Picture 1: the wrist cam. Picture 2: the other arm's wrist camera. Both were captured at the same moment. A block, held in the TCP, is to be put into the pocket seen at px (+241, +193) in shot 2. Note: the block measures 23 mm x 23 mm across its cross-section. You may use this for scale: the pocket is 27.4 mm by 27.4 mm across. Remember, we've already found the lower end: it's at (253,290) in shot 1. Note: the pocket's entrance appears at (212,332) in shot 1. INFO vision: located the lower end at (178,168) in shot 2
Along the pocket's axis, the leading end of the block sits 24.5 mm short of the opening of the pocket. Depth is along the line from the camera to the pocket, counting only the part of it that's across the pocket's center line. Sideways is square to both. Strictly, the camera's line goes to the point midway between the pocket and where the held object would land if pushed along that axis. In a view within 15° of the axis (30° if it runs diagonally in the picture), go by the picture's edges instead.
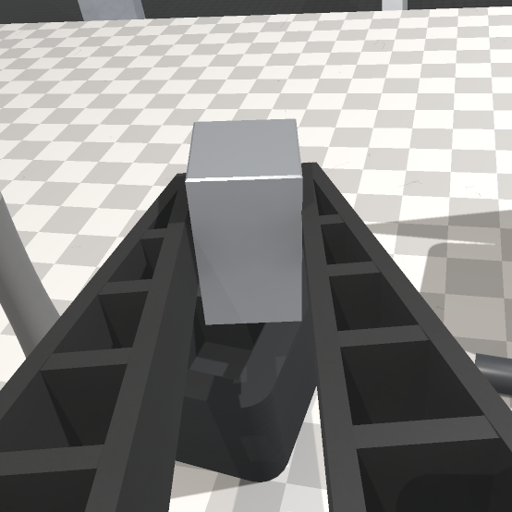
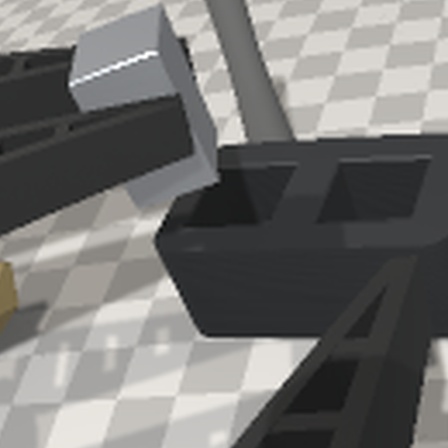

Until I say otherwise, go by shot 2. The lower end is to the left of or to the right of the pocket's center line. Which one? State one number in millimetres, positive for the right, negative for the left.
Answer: -13.7
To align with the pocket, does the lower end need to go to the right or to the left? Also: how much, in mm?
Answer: Right, 13.7 mm
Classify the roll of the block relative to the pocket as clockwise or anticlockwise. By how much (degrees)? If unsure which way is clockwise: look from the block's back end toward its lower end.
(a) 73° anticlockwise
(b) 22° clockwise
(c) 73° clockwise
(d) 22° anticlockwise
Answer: d
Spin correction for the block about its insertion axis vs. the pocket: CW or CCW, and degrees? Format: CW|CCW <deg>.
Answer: CW 22
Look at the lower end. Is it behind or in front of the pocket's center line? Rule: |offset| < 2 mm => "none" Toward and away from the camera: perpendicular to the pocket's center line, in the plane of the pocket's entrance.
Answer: In front
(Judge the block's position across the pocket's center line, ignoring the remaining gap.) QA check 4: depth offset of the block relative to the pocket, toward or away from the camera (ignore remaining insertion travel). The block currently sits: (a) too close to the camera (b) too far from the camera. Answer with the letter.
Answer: a
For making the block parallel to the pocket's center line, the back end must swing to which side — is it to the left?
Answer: No
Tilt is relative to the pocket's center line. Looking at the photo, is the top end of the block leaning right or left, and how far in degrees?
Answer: Left, 3°
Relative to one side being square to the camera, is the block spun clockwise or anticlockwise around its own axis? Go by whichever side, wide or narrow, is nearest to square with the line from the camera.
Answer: Clockwise
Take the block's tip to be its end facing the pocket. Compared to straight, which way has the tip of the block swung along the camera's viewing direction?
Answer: Away from the camera
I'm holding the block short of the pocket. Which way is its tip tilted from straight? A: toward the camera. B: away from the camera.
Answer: B
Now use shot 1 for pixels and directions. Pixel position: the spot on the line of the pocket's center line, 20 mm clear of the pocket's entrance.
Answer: (198,282)
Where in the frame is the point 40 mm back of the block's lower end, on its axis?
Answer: (245,156)
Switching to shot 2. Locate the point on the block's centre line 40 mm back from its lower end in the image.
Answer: (119,50)
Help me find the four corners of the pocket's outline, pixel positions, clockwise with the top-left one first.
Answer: (217,167), (296,162), (268,223), (184,226)
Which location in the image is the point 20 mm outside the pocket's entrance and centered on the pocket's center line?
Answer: (220,139)
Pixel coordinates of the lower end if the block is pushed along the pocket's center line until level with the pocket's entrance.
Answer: (207,236)
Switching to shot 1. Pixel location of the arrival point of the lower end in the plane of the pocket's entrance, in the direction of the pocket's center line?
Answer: (266,353)
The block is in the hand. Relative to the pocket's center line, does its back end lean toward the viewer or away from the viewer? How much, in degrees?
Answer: Toward, 3°
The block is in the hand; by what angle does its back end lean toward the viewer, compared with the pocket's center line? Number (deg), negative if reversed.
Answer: 3
